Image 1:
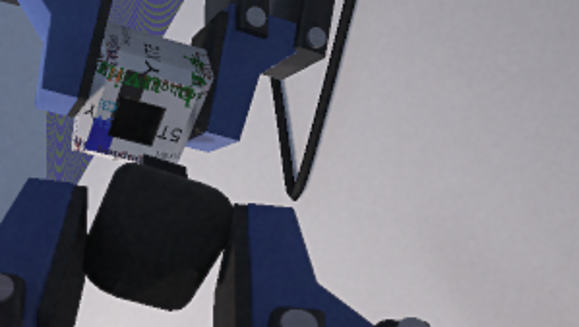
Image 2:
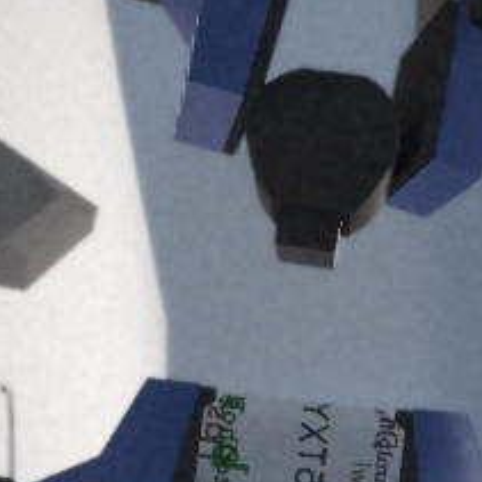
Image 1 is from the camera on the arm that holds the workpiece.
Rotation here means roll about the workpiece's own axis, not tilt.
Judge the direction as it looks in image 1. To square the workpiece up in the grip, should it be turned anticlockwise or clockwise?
anticlockwise

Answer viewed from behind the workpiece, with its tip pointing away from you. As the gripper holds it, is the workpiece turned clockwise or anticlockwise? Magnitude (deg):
16° clockwise

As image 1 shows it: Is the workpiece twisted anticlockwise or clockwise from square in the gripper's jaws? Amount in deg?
16° clockwise

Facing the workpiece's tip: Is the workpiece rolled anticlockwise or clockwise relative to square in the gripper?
anticlockwise
